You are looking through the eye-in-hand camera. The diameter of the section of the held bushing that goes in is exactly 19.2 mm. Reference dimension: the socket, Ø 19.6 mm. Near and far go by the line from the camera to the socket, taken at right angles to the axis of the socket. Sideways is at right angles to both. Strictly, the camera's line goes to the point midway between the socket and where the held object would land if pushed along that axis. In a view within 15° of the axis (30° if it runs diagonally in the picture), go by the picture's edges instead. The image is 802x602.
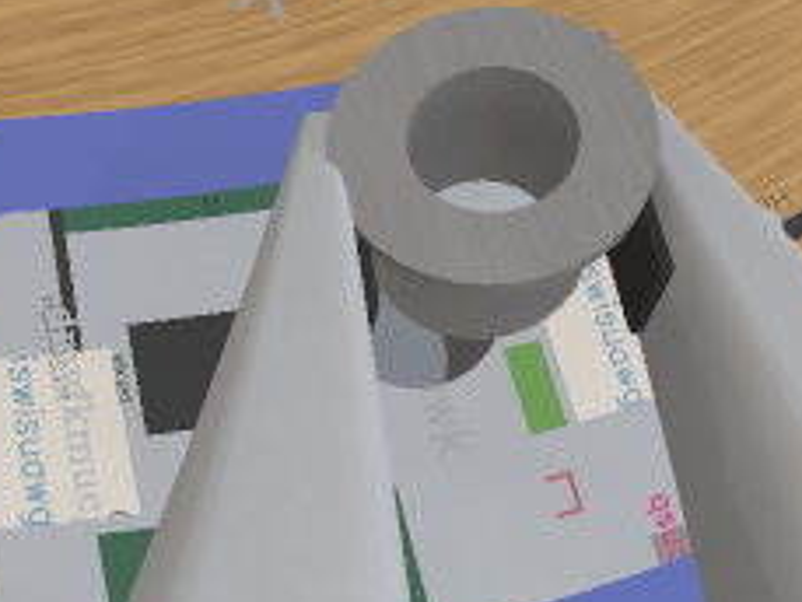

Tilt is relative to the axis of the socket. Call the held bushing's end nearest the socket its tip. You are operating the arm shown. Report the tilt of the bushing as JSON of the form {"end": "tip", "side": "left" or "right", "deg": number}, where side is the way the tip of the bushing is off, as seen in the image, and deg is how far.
{"end": "tip", "side": "right", "deg": 12.8}
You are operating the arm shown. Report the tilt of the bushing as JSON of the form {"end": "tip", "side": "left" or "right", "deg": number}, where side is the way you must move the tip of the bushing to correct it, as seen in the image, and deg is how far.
{"end": "tip", "side": "left", "deg": 12.8}
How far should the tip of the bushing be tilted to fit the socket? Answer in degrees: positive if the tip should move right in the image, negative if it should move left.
-12.8°
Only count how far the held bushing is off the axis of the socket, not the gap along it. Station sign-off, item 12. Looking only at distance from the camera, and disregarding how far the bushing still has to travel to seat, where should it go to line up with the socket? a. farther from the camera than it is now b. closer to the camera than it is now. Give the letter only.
a
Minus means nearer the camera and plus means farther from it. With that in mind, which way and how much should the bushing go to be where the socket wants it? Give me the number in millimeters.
+4 mm
